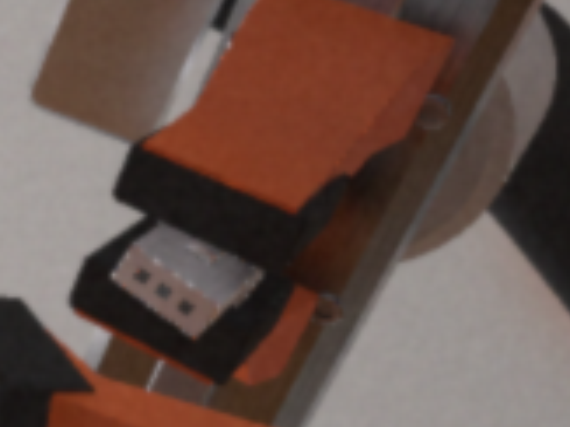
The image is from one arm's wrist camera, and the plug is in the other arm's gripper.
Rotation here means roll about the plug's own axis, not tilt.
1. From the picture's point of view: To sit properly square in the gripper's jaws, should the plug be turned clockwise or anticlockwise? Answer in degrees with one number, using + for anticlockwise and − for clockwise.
10
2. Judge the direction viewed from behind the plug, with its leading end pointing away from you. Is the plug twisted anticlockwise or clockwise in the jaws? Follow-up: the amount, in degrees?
Anticlockwise, 10°
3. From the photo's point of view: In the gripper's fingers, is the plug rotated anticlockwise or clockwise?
Clockwise
